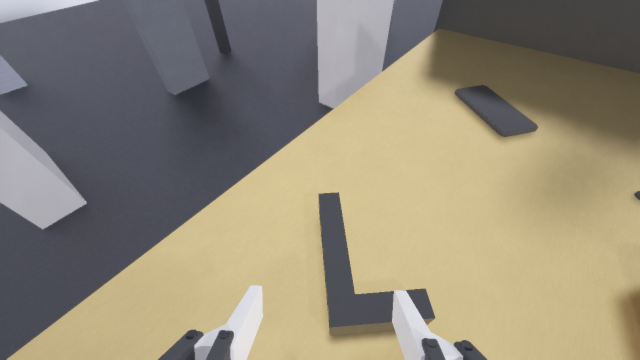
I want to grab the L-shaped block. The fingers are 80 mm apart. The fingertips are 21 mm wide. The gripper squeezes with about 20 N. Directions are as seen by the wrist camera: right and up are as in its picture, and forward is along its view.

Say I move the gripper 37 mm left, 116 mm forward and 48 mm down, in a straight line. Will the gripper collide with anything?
Yes.

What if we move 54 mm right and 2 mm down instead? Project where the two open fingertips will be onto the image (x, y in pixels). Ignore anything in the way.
[350, 304] and [482, 309]

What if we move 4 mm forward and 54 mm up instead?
[263, 214] and [391, 217]

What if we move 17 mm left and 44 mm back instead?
[203, 348] and [383, 355]

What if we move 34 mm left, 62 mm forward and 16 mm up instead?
[238, 249] and [332, 252]
